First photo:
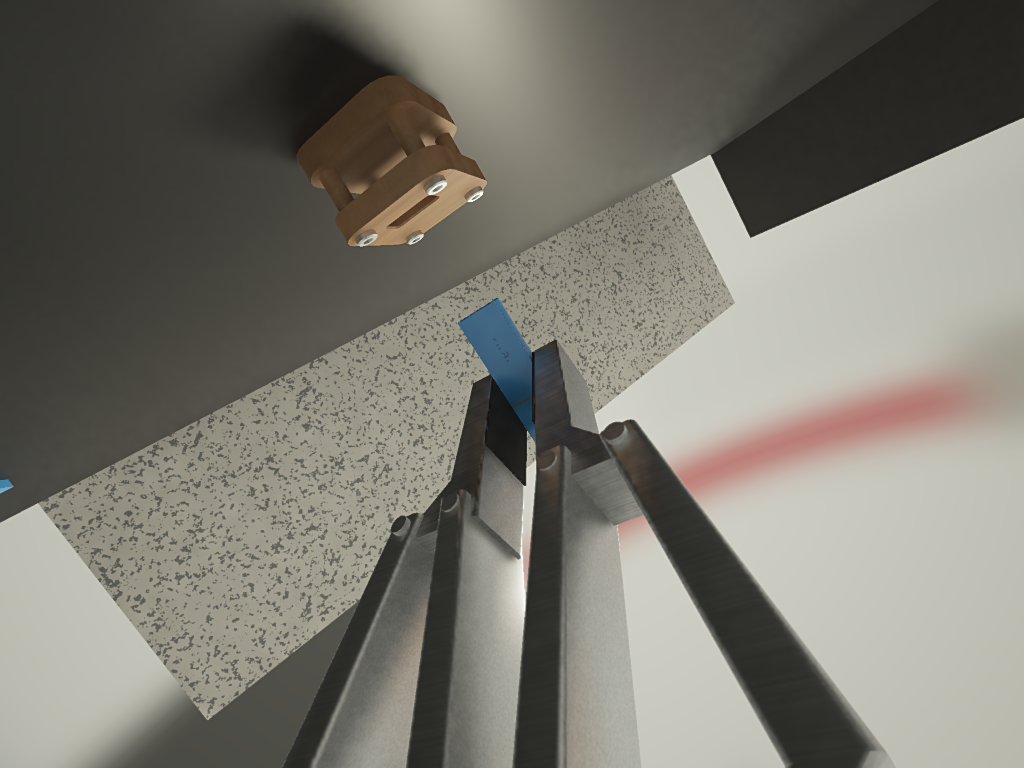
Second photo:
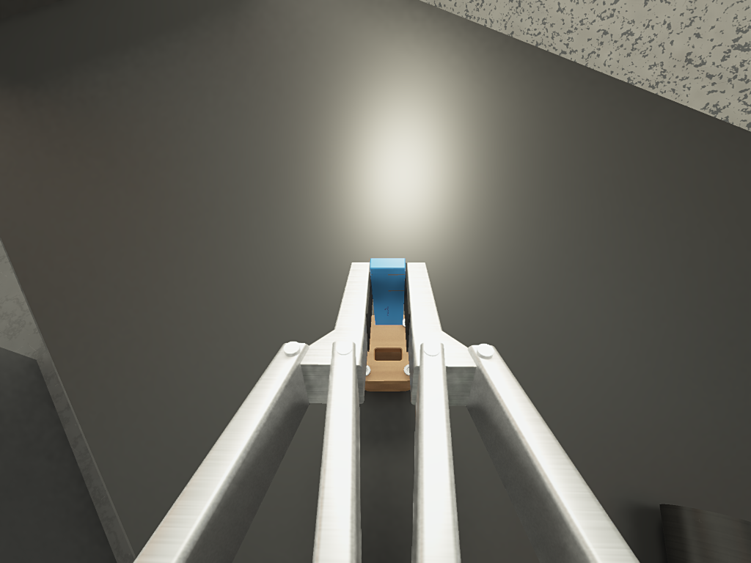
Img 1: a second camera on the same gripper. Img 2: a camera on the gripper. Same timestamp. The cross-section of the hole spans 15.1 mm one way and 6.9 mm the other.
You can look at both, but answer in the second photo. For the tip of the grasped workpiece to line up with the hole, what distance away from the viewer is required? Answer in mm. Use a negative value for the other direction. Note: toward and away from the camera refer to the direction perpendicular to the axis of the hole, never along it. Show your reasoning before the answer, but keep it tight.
The second photo: tip at [389, 320], hole at [388, 354]
The first photo: tip at [477, 309], hole at [412, 212]
Let g be the gap along the axis, d the offset away from the second photo's camera, and s the offset to the right in the second photo
s ≈ 0.4 mm
In the second photo it looks 15.9 mm out along the axis: 0.32 g + 0.95 d = 15.9
In the first photo it looks 31.2 mm out along the axis: 0.96 g + 0.25 d + 0.1 s = 31.2
Solving: g = 30.8 mm, d = 6.4 mm
=> -6.4
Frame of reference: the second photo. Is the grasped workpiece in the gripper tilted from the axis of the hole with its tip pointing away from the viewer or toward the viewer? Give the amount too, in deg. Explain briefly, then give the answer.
Tip at [389, 320]
30 mm back along its center line: [388, 285]
If it were straight, that would be at [389, 290]
The difference has a component of 4.5 px away from the viewer
At about 2.12 px/mm, that's 4.5 / 2.12 = 2.1 mm
Its rear end leans asin(2.1 / 30) = 4° that way, so its tip points toward the viewer
=> Toward, 4 degrees
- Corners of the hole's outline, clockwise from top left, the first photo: [385, 227], [428, 195], [439, 197], [398, 228]
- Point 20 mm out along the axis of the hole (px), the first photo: [451, 278]
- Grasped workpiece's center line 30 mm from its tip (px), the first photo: [531, 394]
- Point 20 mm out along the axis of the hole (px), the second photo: [388, 341]
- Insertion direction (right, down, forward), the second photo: [0.02, 0.52, 0.85]
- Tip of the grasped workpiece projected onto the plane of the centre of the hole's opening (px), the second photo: [388, 343]
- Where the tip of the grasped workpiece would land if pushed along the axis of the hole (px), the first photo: [421, 214]
